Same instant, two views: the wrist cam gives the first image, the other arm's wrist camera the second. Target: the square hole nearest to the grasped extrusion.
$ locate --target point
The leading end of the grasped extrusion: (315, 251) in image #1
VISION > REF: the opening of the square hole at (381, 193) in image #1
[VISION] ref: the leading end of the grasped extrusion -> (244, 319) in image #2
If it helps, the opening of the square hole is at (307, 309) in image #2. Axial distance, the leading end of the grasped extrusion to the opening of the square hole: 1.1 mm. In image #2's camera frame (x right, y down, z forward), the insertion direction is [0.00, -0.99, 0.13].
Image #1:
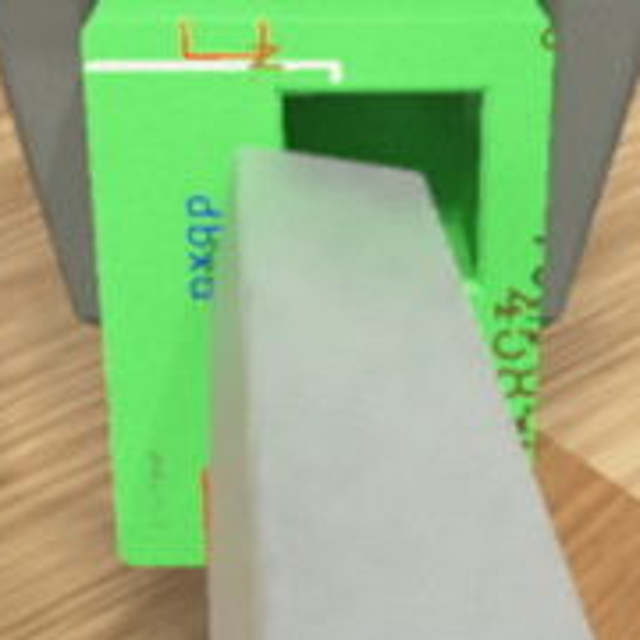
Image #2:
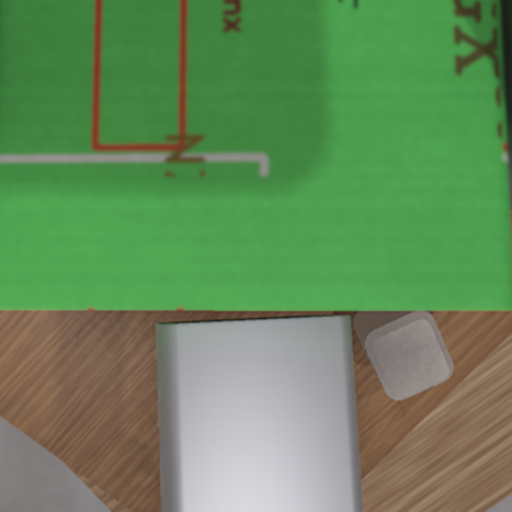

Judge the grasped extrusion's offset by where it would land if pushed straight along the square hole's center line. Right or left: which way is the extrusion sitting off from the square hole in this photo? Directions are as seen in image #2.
left
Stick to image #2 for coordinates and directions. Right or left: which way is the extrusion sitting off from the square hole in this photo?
left
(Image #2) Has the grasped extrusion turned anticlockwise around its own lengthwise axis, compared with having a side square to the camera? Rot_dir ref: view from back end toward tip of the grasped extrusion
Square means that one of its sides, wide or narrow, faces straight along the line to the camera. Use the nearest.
no
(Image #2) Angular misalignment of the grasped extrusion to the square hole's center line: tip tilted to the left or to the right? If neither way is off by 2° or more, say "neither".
left
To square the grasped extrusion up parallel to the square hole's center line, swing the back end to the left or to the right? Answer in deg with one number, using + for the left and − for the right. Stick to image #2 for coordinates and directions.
3
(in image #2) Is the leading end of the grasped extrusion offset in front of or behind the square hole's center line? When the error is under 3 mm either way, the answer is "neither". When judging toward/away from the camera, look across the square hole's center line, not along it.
behind
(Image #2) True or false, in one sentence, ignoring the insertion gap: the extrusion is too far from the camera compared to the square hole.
True, it is too far from the camera.
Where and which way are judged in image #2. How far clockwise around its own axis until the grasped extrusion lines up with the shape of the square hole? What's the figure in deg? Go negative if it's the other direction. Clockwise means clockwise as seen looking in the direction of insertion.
-10
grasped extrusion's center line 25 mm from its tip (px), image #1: (330, 344)
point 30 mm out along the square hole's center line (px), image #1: (396, 298)
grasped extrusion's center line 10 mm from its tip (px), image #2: (249, 407)
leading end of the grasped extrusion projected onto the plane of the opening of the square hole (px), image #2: (244, 309)
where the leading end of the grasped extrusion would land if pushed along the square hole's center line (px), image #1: (315, 248)
